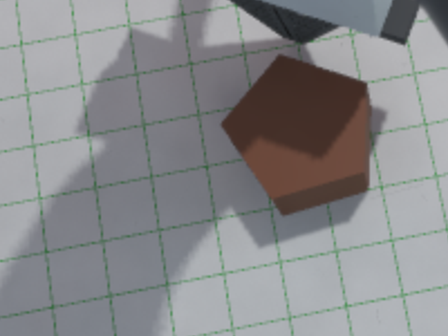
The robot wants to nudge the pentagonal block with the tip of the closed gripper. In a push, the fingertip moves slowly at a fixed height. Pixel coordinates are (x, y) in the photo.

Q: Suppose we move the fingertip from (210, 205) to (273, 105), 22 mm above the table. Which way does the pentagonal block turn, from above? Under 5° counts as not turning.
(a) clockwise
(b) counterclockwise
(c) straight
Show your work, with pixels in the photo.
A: In the photo, it goes mostly up.
The center of mass is at (305, 136). Projected to the push's height, it's at (303, 132).
The push's line passes left of the center of mass.
Pushing up, left of the center of mass, turns it clockwise.
Answer: a
